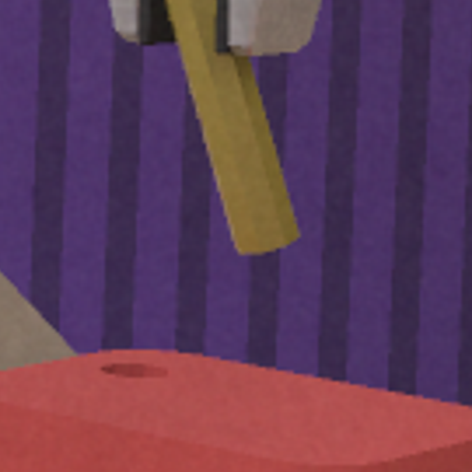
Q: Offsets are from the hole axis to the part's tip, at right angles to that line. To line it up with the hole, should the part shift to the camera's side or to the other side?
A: the camera's side
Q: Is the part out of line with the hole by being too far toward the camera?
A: No
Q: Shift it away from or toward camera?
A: Toward
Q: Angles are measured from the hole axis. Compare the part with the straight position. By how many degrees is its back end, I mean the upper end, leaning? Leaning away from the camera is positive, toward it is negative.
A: -7°
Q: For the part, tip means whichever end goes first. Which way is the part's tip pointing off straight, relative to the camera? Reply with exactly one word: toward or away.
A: away
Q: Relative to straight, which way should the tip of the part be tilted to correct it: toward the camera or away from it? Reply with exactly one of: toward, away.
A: toward
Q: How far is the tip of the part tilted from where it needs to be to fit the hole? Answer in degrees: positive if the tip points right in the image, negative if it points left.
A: +17°
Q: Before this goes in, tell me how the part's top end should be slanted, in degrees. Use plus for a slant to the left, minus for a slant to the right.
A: -17°
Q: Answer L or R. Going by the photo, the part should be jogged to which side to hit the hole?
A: L
